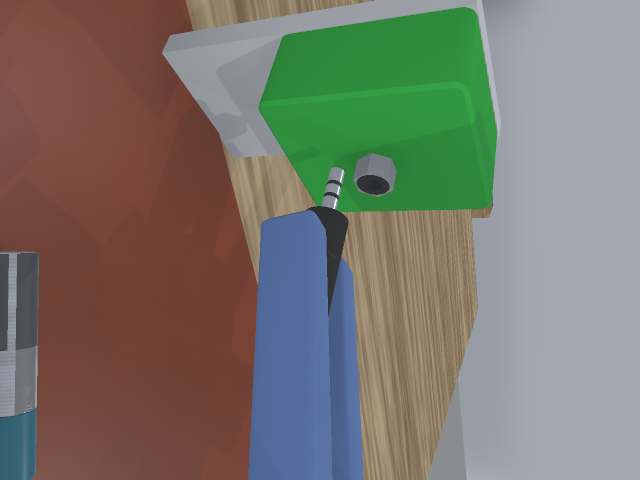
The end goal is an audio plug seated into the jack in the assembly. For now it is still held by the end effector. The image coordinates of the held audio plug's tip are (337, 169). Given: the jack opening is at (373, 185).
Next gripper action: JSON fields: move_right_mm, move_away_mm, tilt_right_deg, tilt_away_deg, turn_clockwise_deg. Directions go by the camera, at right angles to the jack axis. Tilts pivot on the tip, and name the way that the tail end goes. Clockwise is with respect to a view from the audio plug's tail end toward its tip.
{"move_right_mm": 9.2, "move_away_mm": 6.6, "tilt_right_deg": 0, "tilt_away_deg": 0, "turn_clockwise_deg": 0}
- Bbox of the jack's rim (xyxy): [364, 179, 381, 189]
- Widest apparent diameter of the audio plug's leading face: 10 px
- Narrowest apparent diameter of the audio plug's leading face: 6 px
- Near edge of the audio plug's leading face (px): (338, 167)
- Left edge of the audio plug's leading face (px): (332, 168)
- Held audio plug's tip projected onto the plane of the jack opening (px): (339, 161)
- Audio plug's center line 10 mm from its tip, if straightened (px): (329, 204)
